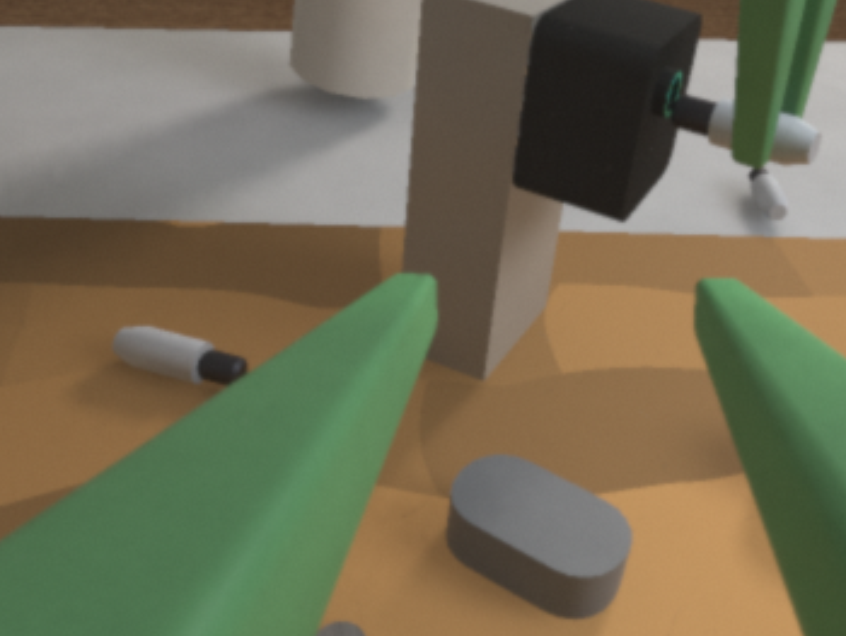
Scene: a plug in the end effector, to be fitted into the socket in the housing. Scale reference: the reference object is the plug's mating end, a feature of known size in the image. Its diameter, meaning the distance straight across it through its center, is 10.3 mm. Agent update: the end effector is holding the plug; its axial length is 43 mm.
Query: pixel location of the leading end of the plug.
(676, 110)

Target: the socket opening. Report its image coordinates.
(673, 94)

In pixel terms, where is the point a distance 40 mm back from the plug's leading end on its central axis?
(803, 144)

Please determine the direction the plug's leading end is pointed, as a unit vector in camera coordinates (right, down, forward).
[-0.84, -0.31, 0.44]

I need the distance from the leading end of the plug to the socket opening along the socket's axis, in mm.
2.0 mm

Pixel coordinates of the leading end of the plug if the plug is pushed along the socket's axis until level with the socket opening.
(670, 108)

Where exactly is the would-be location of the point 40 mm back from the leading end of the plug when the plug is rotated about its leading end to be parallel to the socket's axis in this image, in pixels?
(807, 148)

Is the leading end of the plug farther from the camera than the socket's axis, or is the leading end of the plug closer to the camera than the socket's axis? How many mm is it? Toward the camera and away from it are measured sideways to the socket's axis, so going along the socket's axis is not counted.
Hard to tell from this view: somewhere between 9.0 mm closer and 7.0 mm farther. A closer look or another angle would help.

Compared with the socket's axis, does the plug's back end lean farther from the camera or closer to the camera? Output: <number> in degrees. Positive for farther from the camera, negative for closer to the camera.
-12.5

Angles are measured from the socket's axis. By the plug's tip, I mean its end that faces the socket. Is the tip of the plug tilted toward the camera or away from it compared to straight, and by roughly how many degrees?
Away from the camera, 12.5°
